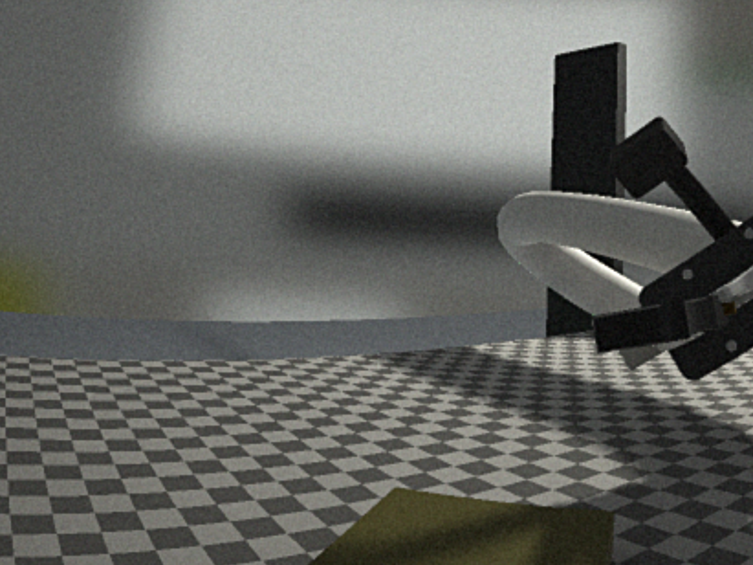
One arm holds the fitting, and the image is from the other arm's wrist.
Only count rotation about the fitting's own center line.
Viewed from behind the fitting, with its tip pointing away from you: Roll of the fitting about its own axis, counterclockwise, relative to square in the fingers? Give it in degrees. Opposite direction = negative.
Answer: 20
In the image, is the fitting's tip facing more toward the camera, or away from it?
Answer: toward
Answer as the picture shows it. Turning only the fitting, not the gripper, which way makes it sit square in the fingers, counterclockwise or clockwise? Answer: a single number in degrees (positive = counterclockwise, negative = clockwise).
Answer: 20
